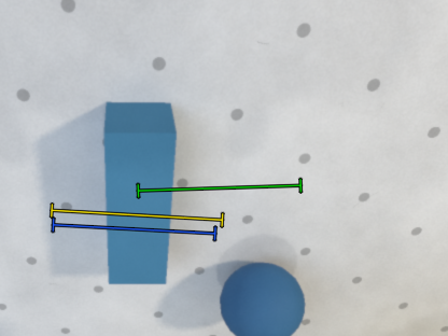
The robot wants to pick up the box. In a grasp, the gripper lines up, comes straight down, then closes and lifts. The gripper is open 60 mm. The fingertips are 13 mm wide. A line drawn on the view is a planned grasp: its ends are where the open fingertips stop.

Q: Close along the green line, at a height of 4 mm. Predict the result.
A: A finger hits the box on the way in.
